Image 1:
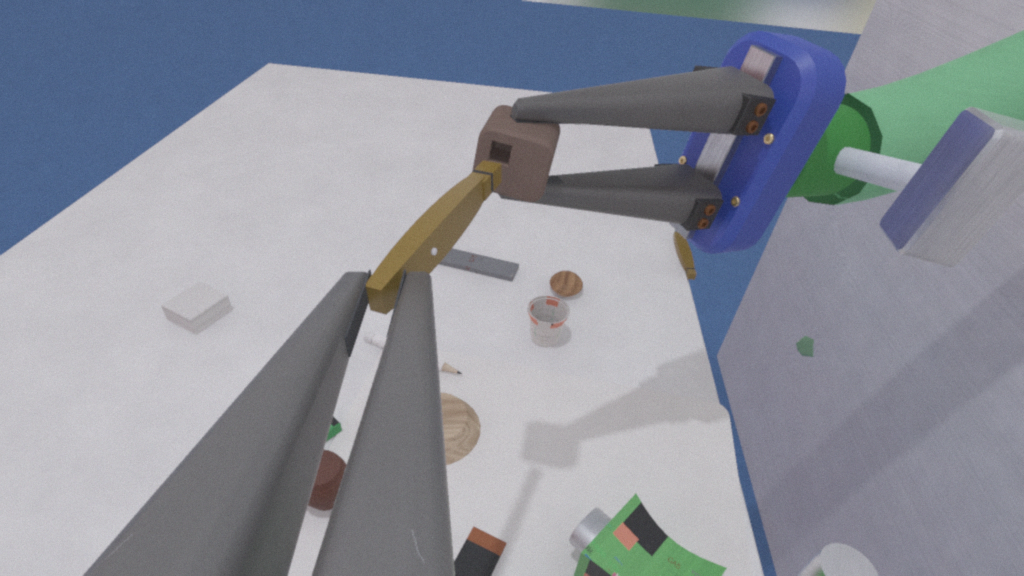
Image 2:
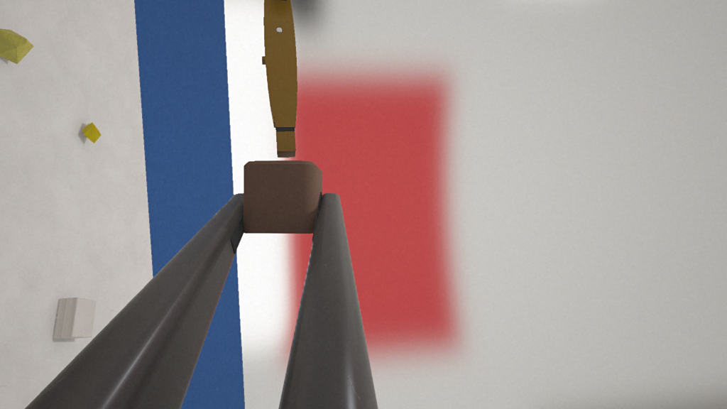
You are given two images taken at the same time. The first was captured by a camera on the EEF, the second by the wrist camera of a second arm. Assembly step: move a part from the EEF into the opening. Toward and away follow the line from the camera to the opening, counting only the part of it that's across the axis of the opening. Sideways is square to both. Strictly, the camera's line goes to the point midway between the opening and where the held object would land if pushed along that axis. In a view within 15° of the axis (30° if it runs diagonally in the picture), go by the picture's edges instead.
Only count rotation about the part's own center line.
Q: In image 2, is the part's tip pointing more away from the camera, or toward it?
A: toward

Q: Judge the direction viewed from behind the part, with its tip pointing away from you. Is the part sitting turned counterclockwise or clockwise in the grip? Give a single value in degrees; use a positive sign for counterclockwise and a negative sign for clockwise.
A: 1

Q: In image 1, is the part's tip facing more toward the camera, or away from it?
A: away
